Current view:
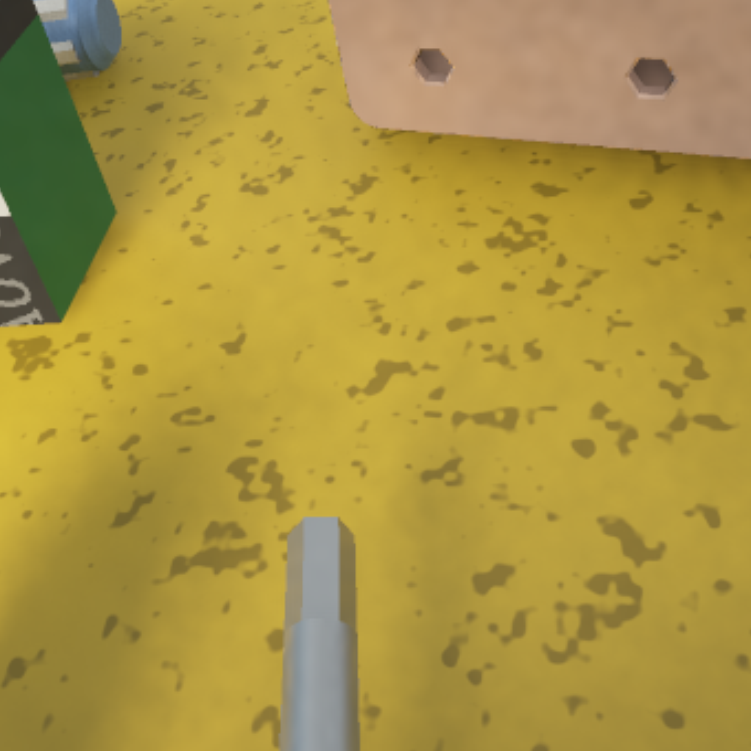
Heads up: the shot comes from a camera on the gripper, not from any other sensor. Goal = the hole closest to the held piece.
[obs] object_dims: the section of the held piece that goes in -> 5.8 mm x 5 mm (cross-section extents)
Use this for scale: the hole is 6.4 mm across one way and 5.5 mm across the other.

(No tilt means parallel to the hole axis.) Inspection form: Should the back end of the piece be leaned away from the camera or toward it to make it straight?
The back end should be leaned 11° away from the camera.
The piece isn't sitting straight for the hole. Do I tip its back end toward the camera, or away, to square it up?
Away
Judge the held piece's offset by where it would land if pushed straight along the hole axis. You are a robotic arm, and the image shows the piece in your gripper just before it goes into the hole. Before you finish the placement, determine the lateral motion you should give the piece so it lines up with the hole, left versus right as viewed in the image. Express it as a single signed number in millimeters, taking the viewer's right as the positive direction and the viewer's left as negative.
+10 mm
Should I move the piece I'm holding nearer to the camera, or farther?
I should move it nearer.
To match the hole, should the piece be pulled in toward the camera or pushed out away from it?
Pulled in
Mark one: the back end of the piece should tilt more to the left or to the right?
left
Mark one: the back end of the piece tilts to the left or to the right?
right
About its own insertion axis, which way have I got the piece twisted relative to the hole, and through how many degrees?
Clockwise, through 12 degrees.
